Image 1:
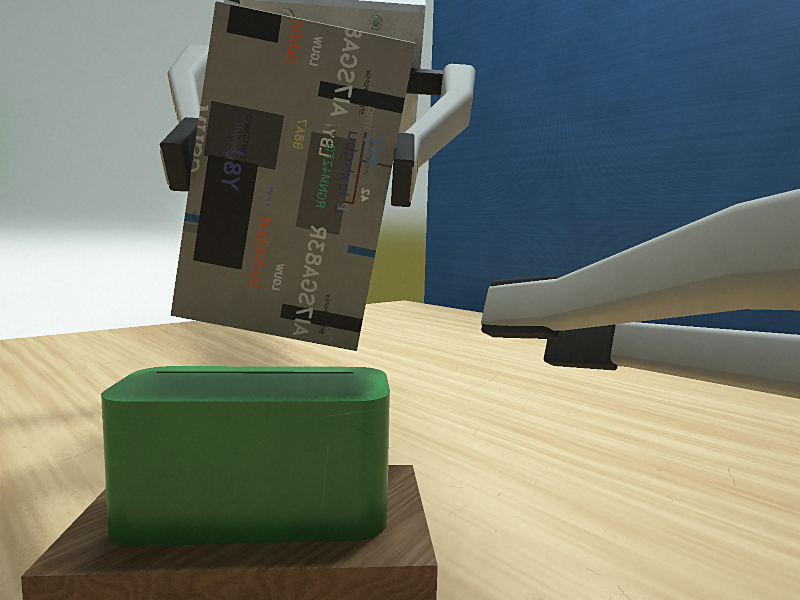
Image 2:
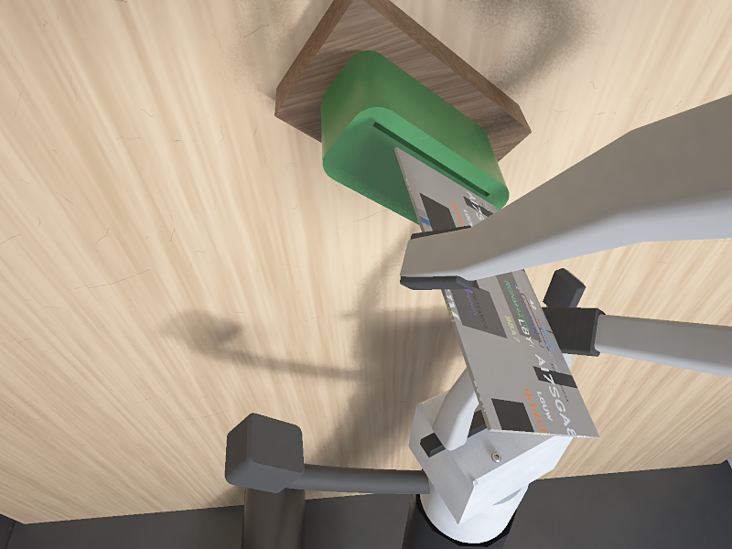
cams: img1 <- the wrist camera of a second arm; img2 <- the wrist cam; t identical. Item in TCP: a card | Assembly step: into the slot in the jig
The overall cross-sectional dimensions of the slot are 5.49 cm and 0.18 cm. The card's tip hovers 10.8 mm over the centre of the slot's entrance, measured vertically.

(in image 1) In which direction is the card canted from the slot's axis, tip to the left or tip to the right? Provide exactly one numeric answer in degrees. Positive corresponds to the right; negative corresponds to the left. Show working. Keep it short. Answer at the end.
Tip at (264, 333)
50 mm back along its center line: (293, 158)
If it were straight, that would be at (263, 154)
The difference has a component of 30.6 px to the right
At about 3.73 px/mm, that's 30.6 / 3.73 = 8.2 mm
Its back end leans asin(8.2 / 50) = 9° that way, so its tip points to the left
So: -9

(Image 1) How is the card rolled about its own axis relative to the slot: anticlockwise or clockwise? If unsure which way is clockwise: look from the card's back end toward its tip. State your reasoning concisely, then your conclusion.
Across its tip, its midline runs from (175, 316) to (352, 350)
Matched to the slot, that would run from (173, 317) to (352, 348)
So it's rolled about 4° clockwise
So: Clockwise

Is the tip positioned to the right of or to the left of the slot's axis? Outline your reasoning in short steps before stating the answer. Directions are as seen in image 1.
Tip at (264, 333), slot at (256, 372)
Gap along the axis ≈ 10.8 mm
Pushed straight in, it lands at (264, 370)
Its miss has a component of 8.2 px to the right
Scale that way ≈ 3.59 px/mm
Offset = 8.2 / 3.59 = 2.3 mm
So: Right

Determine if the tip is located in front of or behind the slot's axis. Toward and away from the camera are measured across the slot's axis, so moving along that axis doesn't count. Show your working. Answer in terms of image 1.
Image 1: tip at (264, 333), slot at (256, 372)
Image 2: tip at (450, 180), slot at (435, 162)
Let g be the gap along the axis, d the offset away from image 1's camera, and s the offset to the right in image 1
s ≈ 2.3 mm
In image 1 it looks 11.0 mm out along the axis: 0.97 g + 0.26 d = 11.0
In image 2 it looks 7.0 mm out along the axis: 0.64 g - 0.54 d + 0.55 s = 7.0
Solving: g = 10.8 mm, d = 2.1 mm
So: Behind

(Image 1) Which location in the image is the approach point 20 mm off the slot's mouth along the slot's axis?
(255, 302)

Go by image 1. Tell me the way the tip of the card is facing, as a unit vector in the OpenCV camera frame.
[-0.19, 0.97, 0.13]

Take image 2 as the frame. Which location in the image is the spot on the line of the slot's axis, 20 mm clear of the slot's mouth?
(445, 201)

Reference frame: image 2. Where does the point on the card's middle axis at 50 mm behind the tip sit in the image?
(501, 308)

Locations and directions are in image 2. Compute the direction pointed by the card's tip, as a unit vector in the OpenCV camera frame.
[-0.20, -0.83, 0.53]

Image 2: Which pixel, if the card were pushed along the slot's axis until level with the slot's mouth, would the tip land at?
(444, 160)
